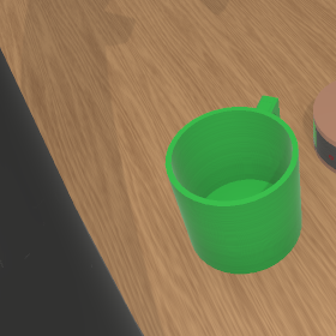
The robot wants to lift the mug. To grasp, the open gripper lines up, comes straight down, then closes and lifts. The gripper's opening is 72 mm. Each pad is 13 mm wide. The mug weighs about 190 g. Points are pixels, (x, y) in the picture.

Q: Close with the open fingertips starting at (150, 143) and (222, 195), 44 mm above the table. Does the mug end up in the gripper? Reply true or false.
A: true
